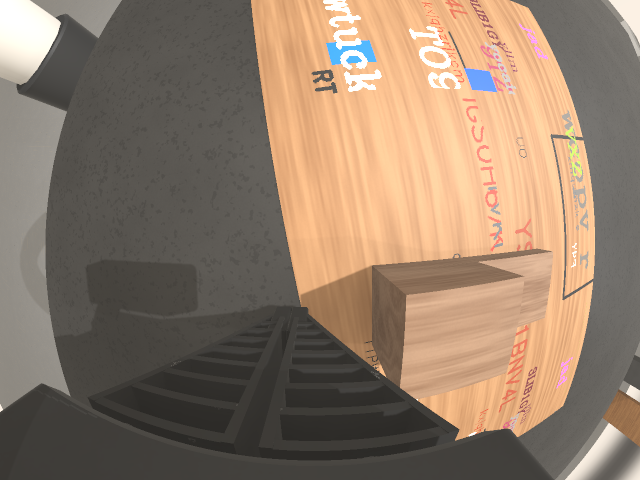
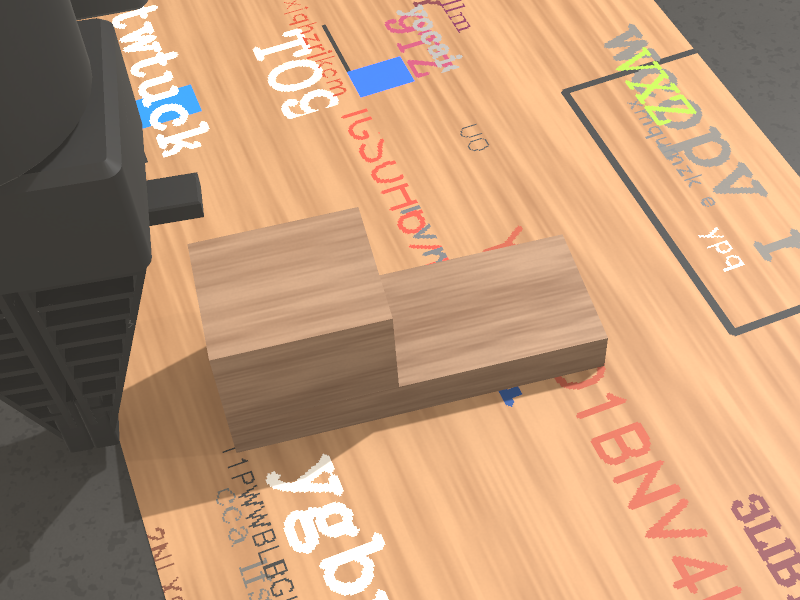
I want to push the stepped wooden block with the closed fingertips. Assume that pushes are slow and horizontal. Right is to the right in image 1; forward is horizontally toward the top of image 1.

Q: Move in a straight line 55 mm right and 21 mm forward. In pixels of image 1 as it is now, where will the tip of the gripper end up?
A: (407, 281)

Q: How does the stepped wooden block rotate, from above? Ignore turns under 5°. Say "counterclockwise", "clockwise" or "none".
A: clockwise

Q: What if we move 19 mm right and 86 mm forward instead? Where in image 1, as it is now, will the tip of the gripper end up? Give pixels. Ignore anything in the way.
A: (333, 139)
